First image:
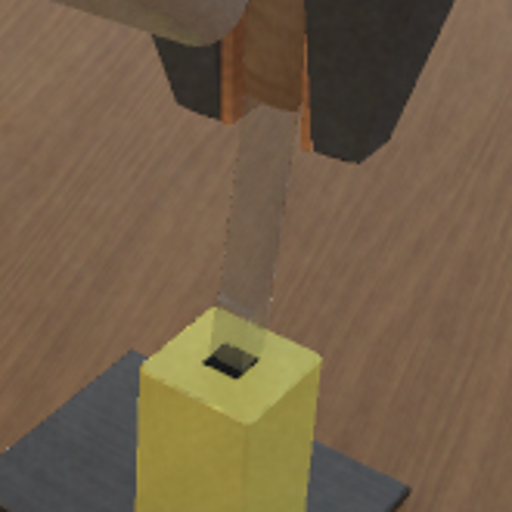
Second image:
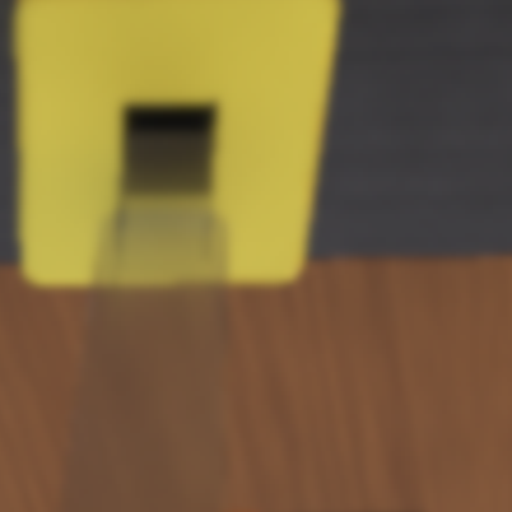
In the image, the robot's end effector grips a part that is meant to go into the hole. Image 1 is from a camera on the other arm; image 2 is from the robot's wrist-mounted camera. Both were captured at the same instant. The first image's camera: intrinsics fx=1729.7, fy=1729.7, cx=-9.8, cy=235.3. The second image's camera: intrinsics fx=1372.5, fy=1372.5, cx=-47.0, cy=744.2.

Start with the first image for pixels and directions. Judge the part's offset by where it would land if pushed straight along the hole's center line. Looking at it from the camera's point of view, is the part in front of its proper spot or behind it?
behind
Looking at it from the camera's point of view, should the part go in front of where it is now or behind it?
front
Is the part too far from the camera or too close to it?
Too far from the camera, by 1.2 mm.
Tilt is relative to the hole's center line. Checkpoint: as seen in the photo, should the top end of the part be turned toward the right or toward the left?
left
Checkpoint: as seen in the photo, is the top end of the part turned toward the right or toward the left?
right
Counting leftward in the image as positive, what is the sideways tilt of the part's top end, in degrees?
-3°
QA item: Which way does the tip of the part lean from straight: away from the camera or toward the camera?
The tip leans 2° away from the camera.
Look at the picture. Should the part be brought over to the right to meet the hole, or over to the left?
left
